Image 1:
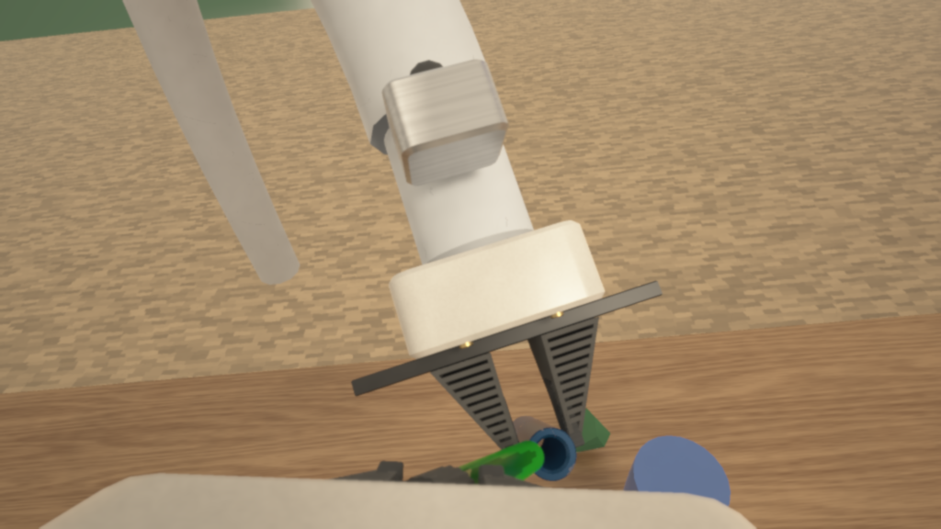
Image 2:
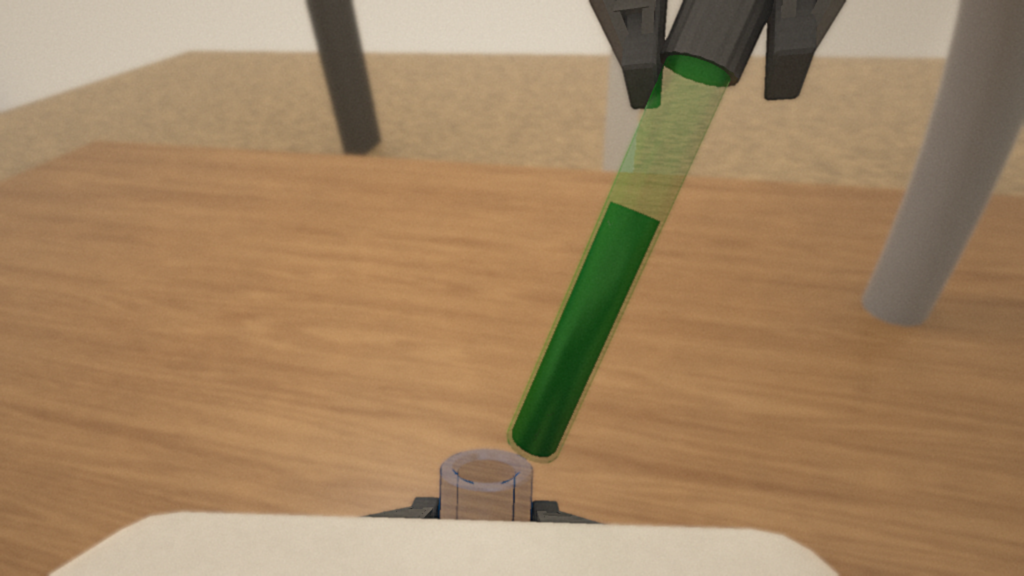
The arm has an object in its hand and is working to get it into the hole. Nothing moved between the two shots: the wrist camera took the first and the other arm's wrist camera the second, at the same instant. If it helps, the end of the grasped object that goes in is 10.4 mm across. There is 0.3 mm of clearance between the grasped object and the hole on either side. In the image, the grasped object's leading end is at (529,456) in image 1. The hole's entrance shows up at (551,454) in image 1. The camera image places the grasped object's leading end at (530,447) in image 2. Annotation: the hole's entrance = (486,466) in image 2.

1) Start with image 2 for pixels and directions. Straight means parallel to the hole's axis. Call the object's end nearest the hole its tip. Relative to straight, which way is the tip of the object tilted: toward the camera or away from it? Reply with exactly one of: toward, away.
away
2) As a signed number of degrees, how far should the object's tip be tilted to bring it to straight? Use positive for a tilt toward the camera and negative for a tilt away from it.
+7°
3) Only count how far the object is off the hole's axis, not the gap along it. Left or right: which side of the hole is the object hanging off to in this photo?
right
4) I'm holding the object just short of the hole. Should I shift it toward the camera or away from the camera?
I should shift it away from the camera.
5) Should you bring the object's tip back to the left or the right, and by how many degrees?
The right, 20°
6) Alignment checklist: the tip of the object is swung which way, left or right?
left
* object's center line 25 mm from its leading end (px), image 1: (509,467)
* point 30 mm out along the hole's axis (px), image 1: (570,468)
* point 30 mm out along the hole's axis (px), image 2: (491,309)
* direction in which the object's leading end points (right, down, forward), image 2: [-0.37, 0.91, 0.20]
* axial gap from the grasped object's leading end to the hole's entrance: 5 mm
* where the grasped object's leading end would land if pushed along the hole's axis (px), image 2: (529,474)
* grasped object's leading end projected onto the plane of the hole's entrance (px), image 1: (527,454)
